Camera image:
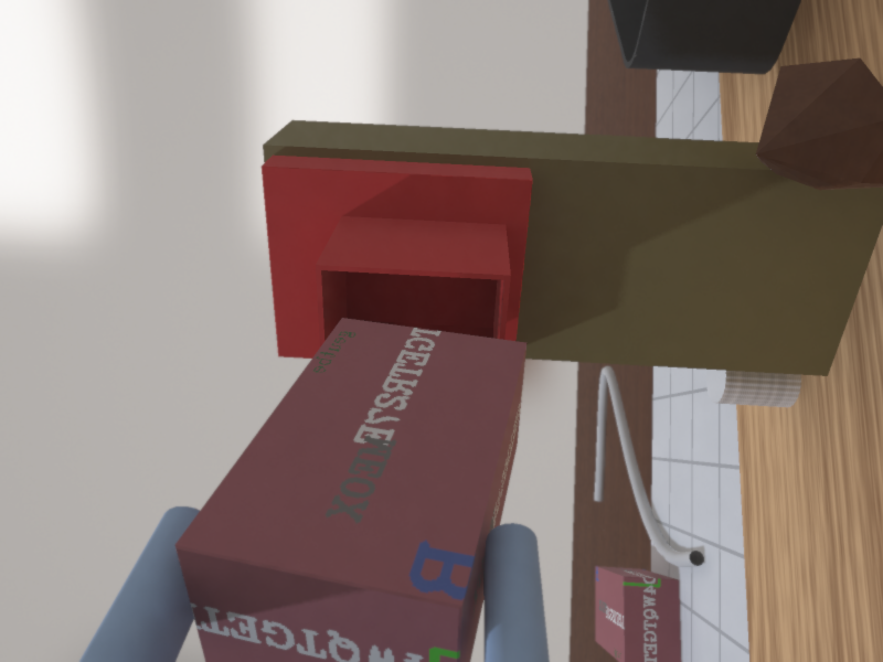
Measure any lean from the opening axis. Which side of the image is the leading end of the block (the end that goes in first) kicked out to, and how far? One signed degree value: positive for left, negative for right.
-10.1°
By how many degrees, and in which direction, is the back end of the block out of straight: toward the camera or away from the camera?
3.5°, away from the camera
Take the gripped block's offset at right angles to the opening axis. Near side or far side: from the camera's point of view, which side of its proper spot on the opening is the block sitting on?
Far side
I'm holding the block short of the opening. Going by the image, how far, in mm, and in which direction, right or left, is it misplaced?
6.5 mm, right
